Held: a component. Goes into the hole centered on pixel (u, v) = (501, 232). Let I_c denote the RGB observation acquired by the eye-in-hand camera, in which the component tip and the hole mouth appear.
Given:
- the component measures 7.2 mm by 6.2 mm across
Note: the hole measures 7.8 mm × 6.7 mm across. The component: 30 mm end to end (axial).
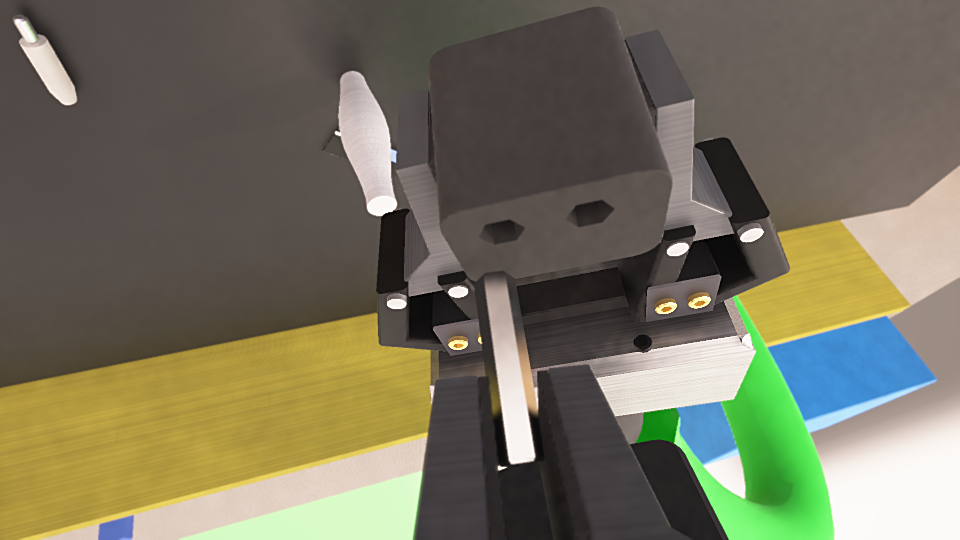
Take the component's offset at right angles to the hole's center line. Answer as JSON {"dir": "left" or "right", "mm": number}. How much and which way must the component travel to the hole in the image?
{"dir": "right", "mm": 2}

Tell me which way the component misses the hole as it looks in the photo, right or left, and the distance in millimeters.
Left, 2 millimeters

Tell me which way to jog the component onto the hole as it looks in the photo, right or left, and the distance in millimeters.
Right, 2 millimeters

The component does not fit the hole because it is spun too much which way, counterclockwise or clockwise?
clockwise

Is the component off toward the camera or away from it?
away

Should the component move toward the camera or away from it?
toward
